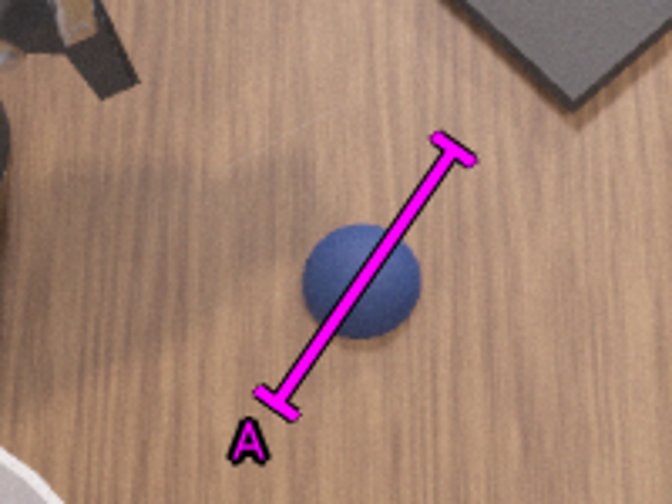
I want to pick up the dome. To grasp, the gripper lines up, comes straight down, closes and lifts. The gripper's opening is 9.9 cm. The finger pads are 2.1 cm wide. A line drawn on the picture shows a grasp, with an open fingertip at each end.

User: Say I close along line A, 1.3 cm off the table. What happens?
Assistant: It slips out of the fingers as they lift.
